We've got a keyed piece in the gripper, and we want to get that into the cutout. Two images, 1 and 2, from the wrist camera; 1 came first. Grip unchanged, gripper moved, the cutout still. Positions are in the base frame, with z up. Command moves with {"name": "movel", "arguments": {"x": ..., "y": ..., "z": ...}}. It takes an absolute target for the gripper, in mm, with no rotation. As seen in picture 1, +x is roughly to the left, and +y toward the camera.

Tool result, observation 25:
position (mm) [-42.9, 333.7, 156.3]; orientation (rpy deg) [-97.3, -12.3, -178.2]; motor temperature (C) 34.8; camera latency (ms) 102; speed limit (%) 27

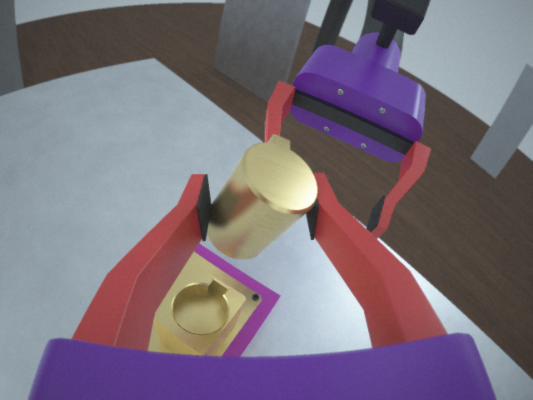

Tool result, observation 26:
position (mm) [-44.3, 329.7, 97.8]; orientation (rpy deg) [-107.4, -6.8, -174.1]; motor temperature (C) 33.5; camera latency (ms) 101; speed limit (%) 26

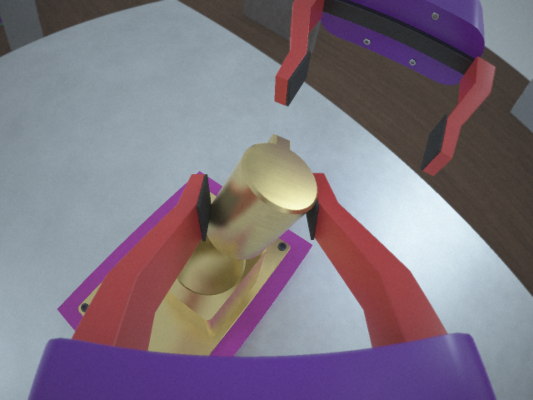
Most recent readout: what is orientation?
[-107.4, -6.8, -174.1]
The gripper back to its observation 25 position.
{"name": "movel", "arguments": {"x": -42.9, "y": 333.7, "z": 156.3}}
